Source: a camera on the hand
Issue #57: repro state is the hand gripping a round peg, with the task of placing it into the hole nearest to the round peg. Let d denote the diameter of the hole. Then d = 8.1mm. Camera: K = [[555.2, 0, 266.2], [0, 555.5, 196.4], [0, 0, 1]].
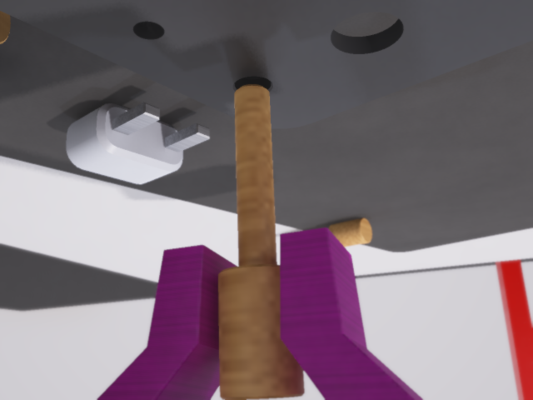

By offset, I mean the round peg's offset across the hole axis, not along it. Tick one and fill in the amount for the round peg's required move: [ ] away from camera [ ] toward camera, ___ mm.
Away from camera, 0.8 mm
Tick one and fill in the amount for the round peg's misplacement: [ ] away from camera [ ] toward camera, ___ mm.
Toward camera, 0.8 mm
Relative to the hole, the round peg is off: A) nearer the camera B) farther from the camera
A
